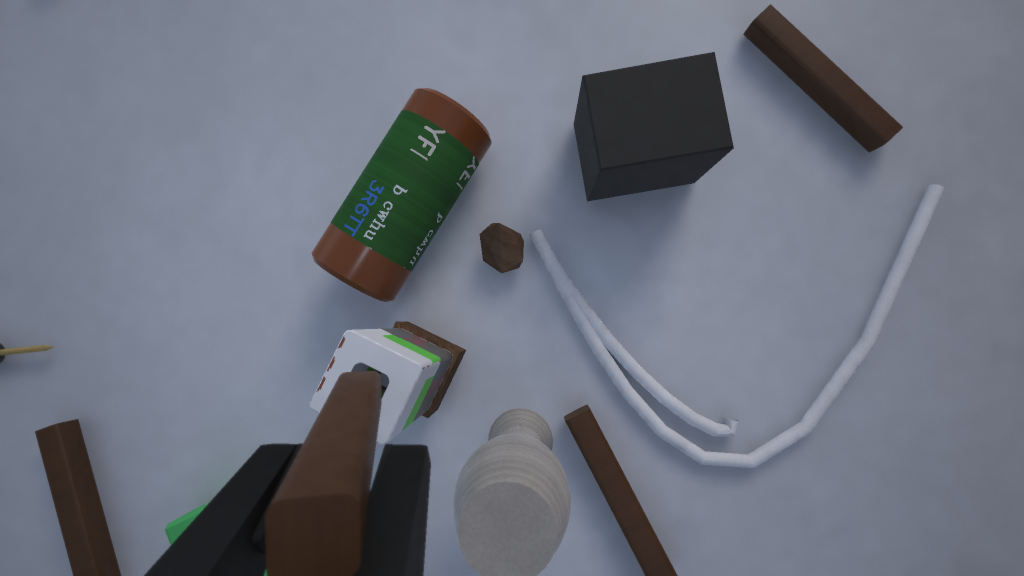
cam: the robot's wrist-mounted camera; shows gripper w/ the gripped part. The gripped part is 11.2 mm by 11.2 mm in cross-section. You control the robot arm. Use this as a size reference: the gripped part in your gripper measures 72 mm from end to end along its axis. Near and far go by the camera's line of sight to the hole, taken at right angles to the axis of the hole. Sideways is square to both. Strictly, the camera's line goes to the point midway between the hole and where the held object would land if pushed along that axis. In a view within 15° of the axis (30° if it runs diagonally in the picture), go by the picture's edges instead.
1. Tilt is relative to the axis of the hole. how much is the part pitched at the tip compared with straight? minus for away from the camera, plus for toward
-12°
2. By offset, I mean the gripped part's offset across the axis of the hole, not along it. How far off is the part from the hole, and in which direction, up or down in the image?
1 mm down
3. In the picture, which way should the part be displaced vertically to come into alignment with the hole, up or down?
Up
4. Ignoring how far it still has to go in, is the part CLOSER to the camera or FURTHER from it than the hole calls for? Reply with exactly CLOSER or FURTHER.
CLOSER
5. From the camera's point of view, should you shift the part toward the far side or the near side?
The far side
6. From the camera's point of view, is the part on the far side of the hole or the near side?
The near side
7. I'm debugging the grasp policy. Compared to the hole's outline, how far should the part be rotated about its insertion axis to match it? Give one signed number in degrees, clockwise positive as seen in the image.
26°
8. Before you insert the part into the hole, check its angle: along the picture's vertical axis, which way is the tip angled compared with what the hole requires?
Up
